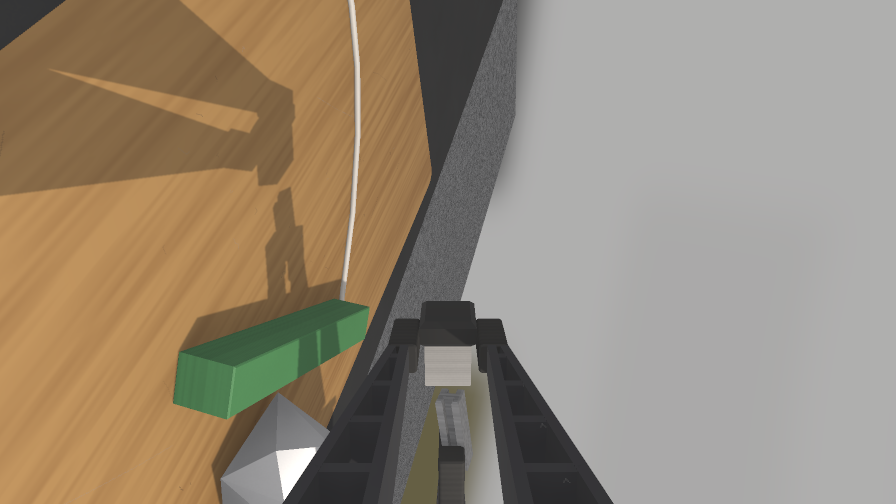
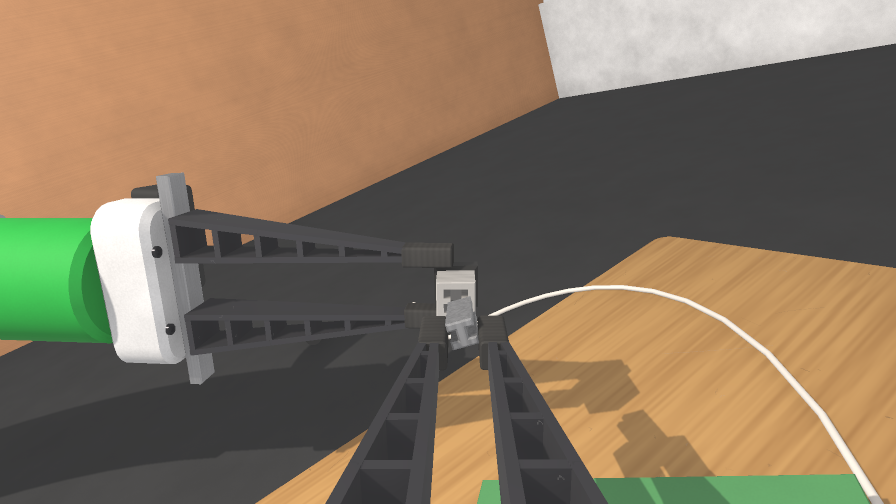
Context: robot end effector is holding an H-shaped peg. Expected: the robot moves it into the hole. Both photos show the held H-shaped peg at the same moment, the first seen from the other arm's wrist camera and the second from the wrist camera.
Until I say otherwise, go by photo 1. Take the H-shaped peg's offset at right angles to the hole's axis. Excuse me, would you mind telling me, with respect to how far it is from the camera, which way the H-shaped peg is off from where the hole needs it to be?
Too far from the camera
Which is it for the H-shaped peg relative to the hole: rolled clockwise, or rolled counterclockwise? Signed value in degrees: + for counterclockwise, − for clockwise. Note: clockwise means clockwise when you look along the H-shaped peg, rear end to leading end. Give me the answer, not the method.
16
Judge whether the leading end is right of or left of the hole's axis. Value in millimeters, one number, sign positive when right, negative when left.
0.6
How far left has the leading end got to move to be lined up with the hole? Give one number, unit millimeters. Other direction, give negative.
0.6
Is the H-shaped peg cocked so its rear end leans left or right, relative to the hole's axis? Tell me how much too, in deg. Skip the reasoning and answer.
right, 7 degrees
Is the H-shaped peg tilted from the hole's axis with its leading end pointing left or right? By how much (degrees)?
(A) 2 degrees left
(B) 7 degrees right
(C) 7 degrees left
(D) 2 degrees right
C
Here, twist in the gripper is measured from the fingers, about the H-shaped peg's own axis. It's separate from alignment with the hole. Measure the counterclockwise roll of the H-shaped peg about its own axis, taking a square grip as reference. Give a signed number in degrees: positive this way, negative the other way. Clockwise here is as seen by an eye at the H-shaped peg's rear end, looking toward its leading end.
16
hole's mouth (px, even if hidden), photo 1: (448, 373)
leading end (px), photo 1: (449, 395)
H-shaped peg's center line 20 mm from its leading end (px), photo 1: (456, 440)
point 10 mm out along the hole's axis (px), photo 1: (448, 398)
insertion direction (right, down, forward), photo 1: [0.00, -0.94, -0.35]
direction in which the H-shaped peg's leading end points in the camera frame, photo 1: [-0.13, -0.93, -0.34]
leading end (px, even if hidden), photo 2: (462, 309)
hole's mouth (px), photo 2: (455, 301)
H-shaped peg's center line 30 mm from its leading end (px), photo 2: (462, 334)
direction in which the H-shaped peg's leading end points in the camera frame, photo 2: [0.03, -0.14, 0.99]
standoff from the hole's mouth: 10.4 mm
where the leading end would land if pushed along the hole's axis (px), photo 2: (462, 299)
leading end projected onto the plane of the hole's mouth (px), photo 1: (449, 369)
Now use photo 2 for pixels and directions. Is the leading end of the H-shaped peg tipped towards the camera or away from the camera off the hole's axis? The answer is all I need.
away
